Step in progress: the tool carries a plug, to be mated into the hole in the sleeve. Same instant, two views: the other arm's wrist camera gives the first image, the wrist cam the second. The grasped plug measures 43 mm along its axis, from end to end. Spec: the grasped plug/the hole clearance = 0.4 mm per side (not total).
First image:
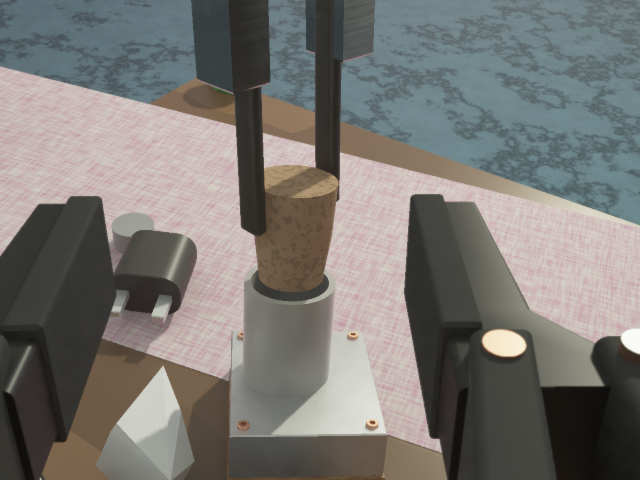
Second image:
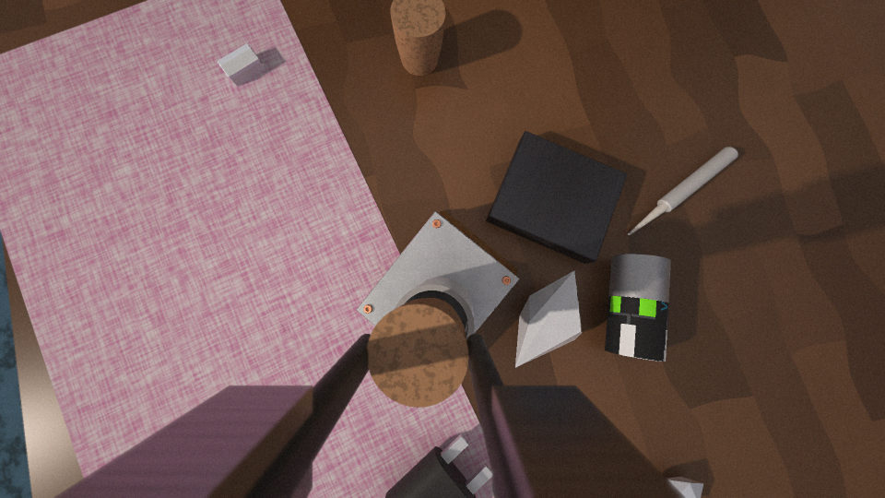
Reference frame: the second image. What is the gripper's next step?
It's lined up and straight, so guide it straight in.
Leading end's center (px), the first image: (290, 276)
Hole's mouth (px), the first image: (289, 281)
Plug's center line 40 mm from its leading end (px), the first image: (295, 186)
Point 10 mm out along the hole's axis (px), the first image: (290, 259)
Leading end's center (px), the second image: (431, 327)
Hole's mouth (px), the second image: (432, 326)
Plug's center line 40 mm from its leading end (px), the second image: (418, 353)
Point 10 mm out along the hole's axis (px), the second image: (429, 331)
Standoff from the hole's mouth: 2.3 mm
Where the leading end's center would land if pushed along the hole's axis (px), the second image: (431, 326)
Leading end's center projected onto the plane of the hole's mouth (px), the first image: (290, 280)
